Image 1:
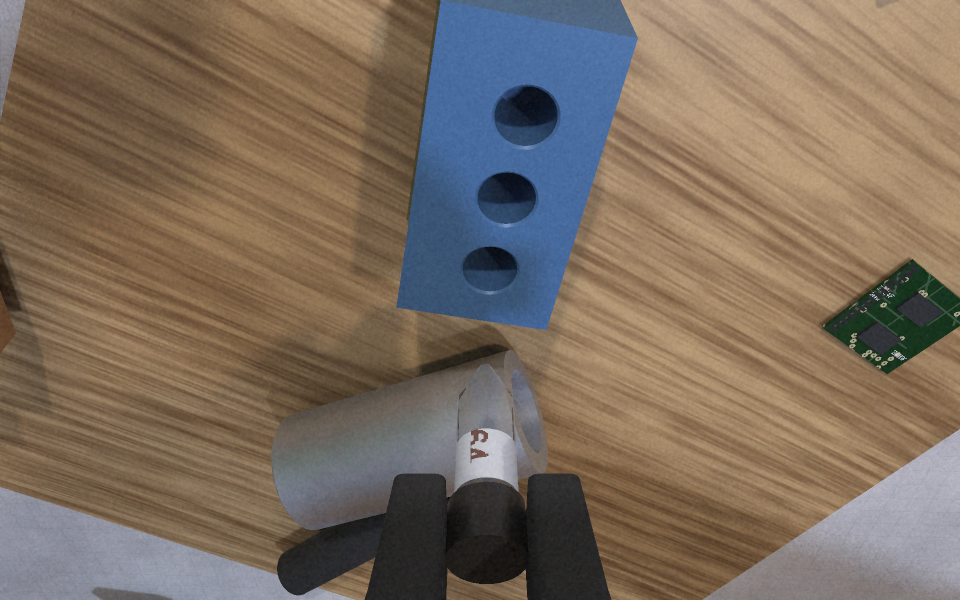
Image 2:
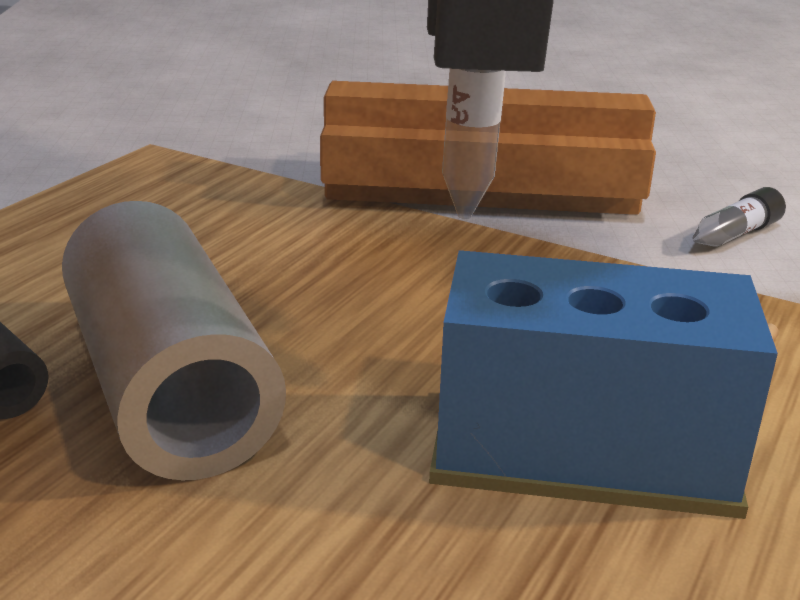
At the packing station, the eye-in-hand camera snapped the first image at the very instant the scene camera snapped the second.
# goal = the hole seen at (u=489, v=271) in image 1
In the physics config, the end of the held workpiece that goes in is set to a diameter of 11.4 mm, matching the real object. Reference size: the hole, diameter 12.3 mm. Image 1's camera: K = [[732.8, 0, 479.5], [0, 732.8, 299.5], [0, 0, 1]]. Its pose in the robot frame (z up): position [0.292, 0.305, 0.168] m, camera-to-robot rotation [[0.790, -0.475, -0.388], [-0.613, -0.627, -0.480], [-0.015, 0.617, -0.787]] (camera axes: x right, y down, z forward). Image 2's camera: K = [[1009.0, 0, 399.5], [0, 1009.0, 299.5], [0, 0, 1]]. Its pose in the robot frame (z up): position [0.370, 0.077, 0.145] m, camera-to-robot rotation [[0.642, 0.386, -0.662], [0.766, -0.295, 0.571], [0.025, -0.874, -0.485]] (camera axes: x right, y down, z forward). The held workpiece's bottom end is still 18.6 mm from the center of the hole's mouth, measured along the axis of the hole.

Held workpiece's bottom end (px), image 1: (485, 368)
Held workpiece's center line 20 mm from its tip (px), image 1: (485, 438)
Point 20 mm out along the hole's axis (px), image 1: (489, 329)
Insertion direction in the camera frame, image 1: [0.02, -0.62, 0.79]
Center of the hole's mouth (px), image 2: (514, 292)
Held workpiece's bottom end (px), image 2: (464, 216)
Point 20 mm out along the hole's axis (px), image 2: (521, 212)
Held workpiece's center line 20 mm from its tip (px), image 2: (472, 130)
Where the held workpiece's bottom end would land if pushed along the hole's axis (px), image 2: (459, 290)
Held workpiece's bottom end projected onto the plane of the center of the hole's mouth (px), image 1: (486, 313)
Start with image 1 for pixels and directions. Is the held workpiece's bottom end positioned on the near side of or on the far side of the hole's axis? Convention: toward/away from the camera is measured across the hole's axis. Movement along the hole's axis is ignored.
Far side
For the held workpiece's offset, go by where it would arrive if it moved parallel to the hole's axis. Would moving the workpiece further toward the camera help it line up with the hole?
Yes
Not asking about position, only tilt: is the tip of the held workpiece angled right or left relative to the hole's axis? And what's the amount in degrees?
Left, 1°
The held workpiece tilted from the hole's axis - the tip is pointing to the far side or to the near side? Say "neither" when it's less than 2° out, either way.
neither
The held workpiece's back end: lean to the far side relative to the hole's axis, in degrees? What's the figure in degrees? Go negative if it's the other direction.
-1
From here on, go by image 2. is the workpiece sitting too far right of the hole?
no
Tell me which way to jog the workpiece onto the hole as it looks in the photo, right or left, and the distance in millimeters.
Right, 12.3 millimeters
